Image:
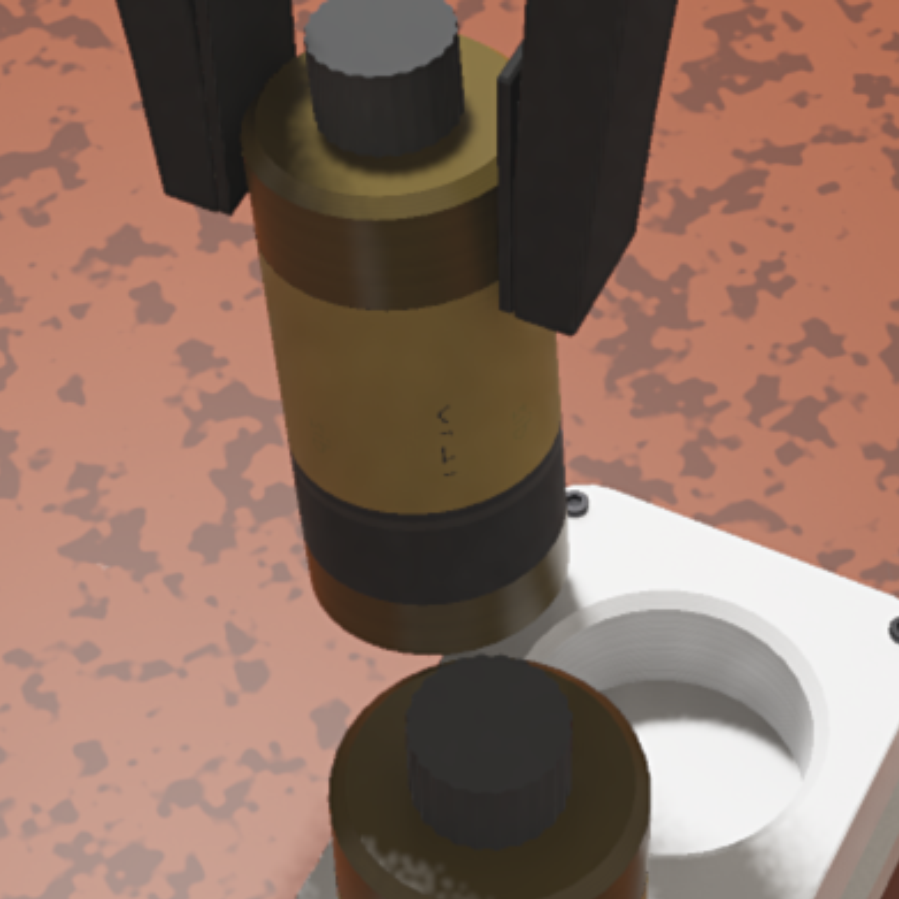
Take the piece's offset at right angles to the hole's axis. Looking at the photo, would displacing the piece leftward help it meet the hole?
No
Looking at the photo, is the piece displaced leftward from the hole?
Yes
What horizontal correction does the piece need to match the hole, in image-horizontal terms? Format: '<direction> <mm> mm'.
right 32.4 mm
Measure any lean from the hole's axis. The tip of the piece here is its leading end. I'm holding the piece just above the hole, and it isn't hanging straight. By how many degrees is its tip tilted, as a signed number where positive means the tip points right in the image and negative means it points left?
3°
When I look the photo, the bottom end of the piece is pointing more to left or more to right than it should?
right
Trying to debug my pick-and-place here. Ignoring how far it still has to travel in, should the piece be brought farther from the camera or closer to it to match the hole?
Closer
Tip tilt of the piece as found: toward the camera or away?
As found, the tip is tilted 7° toward the camera.
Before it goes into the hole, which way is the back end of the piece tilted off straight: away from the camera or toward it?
The back end is tilted 7° away from the camera.
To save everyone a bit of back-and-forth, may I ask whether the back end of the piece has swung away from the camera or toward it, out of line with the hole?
Away
